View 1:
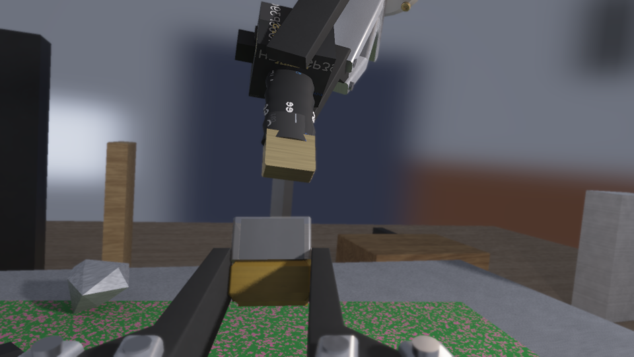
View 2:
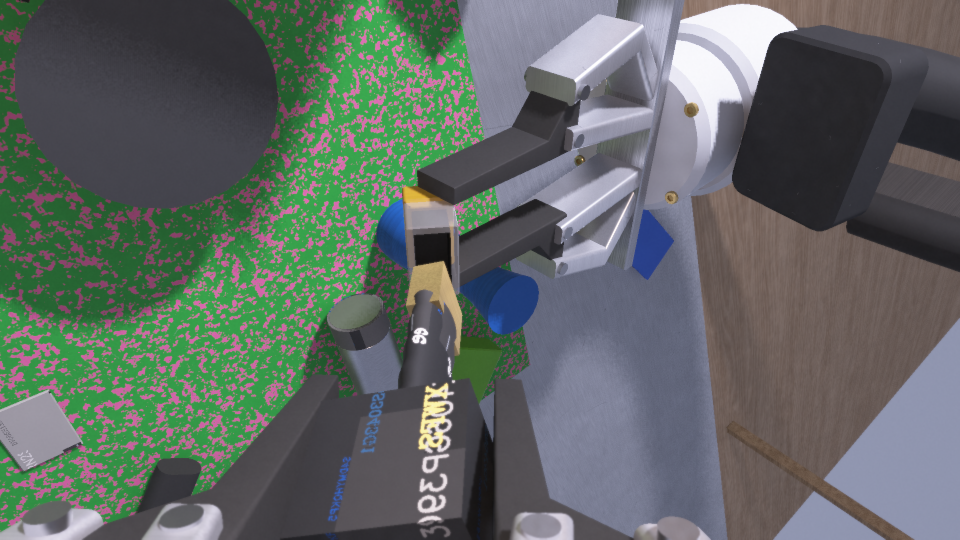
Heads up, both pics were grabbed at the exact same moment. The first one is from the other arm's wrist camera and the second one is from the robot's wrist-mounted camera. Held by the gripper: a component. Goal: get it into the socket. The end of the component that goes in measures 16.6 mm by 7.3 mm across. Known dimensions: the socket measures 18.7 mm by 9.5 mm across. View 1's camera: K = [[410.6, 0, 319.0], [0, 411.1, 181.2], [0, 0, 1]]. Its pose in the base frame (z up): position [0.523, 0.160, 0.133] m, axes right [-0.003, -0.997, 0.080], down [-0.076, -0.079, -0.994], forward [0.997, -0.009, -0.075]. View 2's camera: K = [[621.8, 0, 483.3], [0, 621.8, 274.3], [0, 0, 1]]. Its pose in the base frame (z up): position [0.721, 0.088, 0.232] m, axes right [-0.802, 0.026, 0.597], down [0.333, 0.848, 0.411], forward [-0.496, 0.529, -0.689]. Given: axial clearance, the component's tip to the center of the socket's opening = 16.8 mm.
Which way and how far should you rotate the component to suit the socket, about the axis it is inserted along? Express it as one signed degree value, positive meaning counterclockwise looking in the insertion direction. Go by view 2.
-14°

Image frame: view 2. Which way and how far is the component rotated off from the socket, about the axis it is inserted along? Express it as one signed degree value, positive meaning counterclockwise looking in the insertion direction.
+14°

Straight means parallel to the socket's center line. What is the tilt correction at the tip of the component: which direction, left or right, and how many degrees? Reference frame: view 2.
Left, 9°

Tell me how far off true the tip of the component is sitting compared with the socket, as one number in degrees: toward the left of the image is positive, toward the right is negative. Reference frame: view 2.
-9°

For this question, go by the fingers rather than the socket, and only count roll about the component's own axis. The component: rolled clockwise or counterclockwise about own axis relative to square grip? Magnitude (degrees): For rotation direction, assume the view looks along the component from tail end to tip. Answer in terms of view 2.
14° counterclockwise

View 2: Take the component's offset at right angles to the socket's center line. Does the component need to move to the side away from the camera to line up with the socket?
Yes
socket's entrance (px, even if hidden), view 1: [274, 223]
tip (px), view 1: [288, 174]
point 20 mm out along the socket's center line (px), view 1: [275, 165]
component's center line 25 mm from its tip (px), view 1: [289, 117]
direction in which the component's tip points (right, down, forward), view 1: [0.03, 0.83, -0.55]
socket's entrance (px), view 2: [433, 263]
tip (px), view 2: [438, 289]
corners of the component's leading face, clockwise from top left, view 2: [414, 266], [443, 260], [461, 311], [434, 316]
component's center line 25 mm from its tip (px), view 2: [429, 364]
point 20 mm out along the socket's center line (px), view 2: [439, 311]
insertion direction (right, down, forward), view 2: [-0.14, -0.59, 0.80]
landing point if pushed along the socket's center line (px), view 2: [433, 250]
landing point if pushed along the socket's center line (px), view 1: [287, 223]

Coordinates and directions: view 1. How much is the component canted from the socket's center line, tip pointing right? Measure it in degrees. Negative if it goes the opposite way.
0
